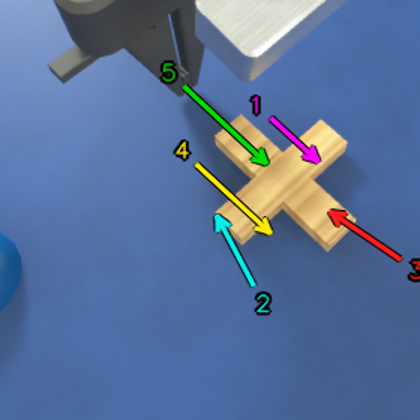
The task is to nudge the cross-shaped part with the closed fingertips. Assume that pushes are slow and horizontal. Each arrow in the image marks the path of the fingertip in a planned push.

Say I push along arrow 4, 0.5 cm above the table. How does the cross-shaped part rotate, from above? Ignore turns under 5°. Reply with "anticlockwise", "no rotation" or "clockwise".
anticlockwise
